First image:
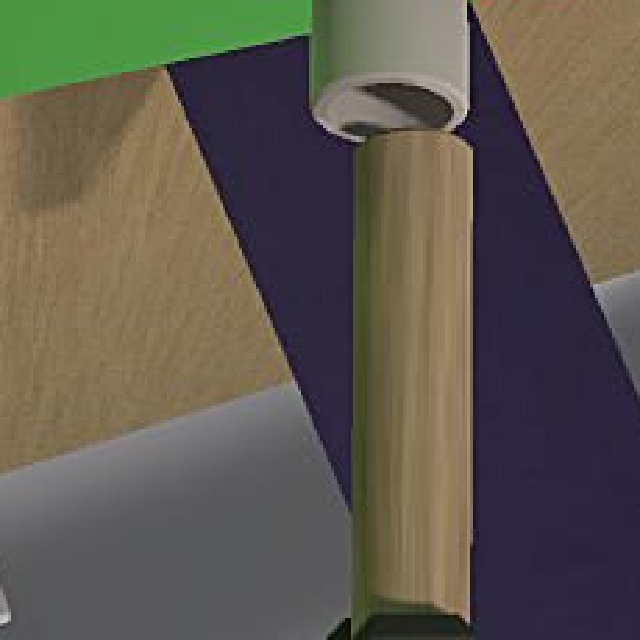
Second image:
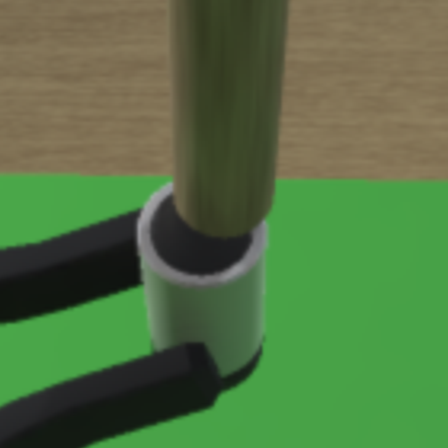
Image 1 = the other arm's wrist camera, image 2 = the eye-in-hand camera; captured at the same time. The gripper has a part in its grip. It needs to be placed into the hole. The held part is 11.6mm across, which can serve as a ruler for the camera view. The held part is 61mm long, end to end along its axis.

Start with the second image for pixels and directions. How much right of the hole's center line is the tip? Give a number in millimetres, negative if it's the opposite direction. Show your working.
Tip at (223, 196), hole at (201, 229)
Gap along the axis ≈ 2.1 mm
Pushed straight in, it lands at (224, 206)
Its miss has a component of 23.0 px right
Scale that way ≈ 8.55 px/mm
Offset = 23.0 / 8.55 = 2.7 mm
So: 2.7
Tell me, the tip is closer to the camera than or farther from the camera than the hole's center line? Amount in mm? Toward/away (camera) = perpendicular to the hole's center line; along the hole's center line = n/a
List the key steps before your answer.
The second image: tip at (223, 196), hole at (201, 229)
The first image: tip at (413, 148), hole at (389, 113)
Let g be the gap along the axis, d the offset away from the second image's camera, and s the offset to the right in the second image
s ≈ 2.7 mm
In the second image it looks 3.5 mm out along the axis: 0.54 g + 0.84 d - 0.01 s = 3.5
In the first image it looks 3.2 mm out along the axis: 0.91 g + 0.07 d + 0.41 s = 3.2
Solving: g = 2.1 mm, d = 2.9 mm
So: 2.9 mm farther
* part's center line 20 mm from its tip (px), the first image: (412, 349)
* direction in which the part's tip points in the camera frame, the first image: [0.01, -1.00, 0.03]
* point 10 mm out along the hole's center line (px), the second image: (199, 178)
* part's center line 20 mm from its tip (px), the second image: (226, 82)
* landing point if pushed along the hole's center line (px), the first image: (413, 127)
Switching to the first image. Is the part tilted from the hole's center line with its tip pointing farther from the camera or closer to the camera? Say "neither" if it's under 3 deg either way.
neither
